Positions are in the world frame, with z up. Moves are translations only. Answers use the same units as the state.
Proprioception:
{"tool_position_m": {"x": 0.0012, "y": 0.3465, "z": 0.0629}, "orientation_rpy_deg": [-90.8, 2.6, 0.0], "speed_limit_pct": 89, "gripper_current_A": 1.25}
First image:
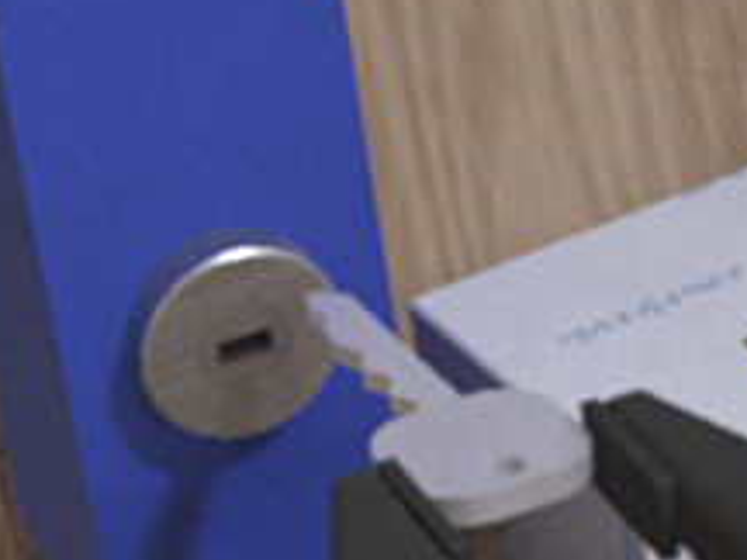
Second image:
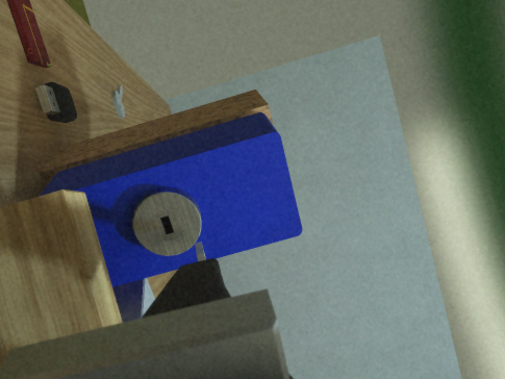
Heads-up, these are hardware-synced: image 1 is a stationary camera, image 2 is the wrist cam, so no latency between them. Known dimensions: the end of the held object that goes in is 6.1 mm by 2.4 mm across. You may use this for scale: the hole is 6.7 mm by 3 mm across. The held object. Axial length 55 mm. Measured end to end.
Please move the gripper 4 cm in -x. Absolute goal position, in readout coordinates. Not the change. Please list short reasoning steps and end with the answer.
Now at {"x": 0.0012, "y": 0.3465, "z": 0.0629}
Move by {"x": -0.0400, "y": 0.0000, "z": 0.0000}
x: 0.0012 - 0.0400 = -0.0388
y: 0.3465 + 0.0000 = 0.3465
z: 0.0629 + 0.0000 = 0.0629
=> {"x": -0.0388, "y": 0.3465, "z": 0.0629}
